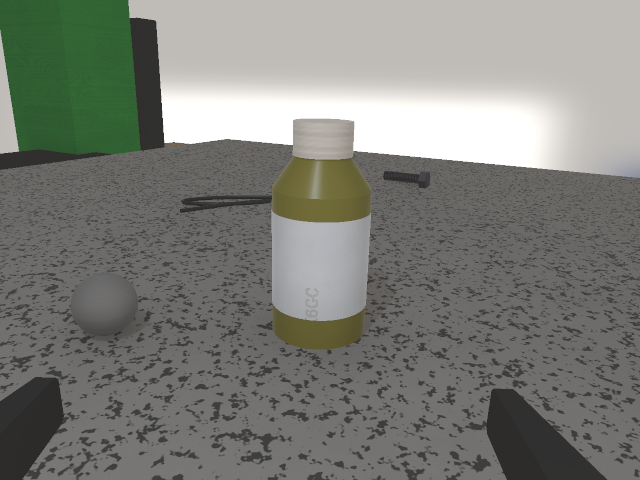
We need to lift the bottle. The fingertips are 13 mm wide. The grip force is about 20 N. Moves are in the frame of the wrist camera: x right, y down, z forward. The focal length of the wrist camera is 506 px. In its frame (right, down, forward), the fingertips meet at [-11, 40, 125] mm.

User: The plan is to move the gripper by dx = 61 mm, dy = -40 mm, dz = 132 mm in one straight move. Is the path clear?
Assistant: No
